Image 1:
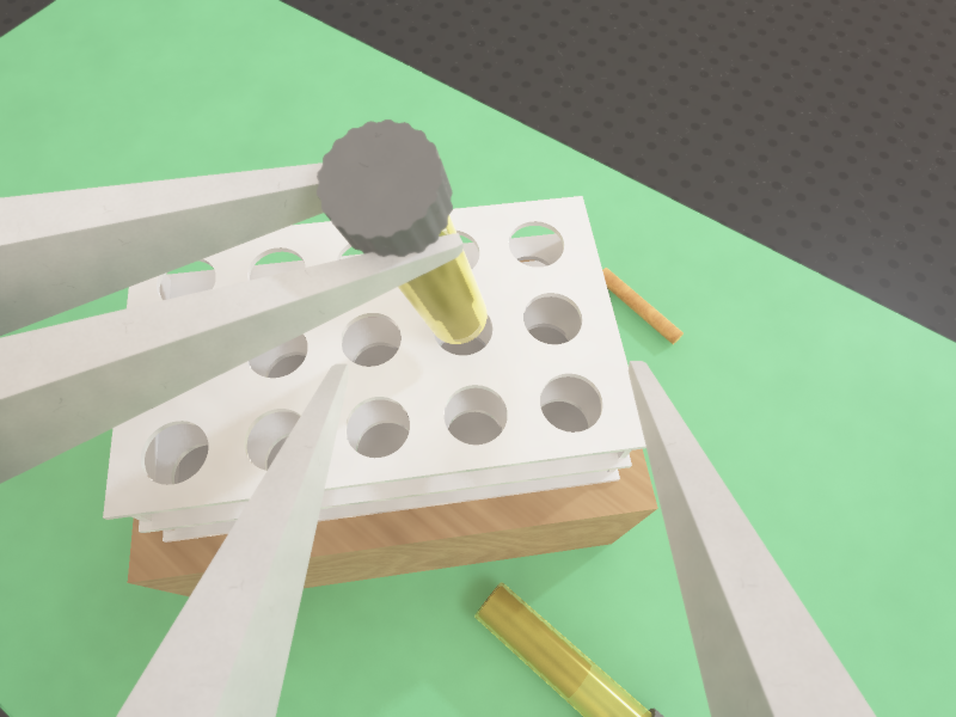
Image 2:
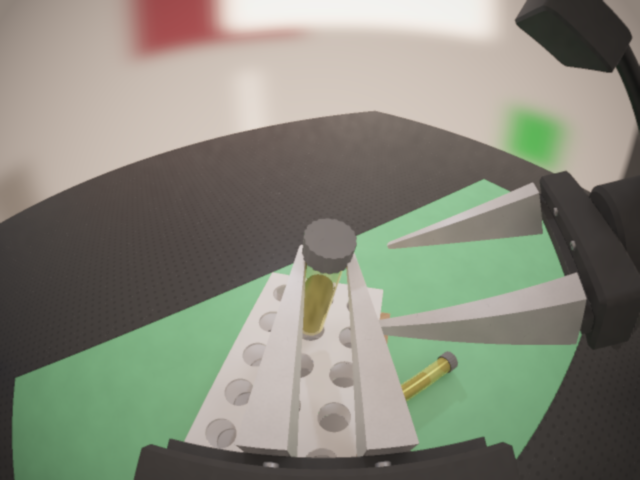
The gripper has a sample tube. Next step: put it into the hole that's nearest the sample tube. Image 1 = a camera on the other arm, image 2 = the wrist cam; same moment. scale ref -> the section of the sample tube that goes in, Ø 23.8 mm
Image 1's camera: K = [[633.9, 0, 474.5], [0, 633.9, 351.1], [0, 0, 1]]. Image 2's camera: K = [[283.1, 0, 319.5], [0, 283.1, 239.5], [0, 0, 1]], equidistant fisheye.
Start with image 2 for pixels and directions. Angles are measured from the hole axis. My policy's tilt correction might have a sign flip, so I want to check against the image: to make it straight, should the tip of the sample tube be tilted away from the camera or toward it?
The tip should be tilted toward the camera.

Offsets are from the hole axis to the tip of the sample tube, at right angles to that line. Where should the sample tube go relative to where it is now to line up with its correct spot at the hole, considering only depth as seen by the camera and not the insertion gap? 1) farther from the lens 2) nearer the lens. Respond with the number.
1

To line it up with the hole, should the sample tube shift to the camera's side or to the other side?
the other side

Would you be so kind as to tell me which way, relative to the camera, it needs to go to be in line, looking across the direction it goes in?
Away from the camera

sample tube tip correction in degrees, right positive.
7

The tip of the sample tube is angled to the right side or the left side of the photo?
It is angled to the left side.

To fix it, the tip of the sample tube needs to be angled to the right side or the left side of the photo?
It needs to be angled to the right side.
